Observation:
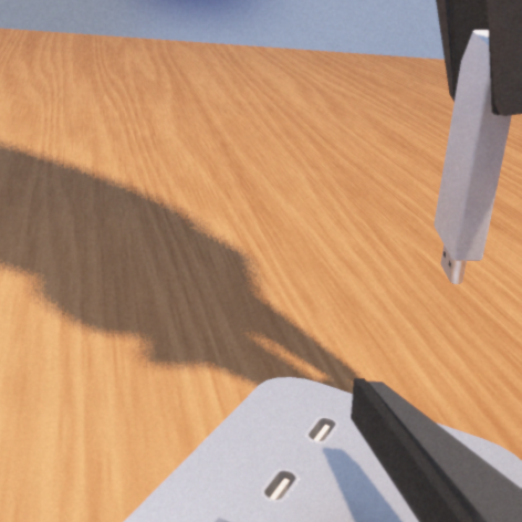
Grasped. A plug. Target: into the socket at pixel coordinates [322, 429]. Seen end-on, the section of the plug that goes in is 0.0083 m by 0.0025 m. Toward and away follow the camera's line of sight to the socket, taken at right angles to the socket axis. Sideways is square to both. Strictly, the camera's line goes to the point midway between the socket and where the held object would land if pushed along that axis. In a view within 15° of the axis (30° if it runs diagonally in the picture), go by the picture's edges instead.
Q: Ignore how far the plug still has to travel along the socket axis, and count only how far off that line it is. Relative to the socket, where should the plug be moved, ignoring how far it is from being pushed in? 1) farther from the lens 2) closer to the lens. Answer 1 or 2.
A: 2
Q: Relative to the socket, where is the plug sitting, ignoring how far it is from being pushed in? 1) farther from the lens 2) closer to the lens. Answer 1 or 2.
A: 1
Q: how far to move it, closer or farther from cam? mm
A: closer, 32.1 mm
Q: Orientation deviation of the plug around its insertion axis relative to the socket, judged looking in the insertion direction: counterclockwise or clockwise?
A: counterclockwise
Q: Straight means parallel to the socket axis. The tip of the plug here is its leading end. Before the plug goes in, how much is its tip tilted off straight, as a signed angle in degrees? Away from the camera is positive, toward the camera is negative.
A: +12°
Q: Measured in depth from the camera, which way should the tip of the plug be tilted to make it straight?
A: Toward the camera
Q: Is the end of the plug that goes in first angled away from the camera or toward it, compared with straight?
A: away
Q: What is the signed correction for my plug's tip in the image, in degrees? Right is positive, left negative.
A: -2°
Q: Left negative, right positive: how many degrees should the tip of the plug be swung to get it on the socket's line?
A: -2°
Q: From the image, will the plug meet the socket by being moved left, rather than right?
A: Yes
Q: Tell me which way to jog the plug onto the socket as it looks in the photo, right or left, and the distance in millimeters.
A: Left, 16.8 millimeters
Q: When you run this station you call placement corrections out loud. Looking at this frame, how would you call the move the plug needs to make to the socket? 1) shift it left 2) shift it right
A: 1
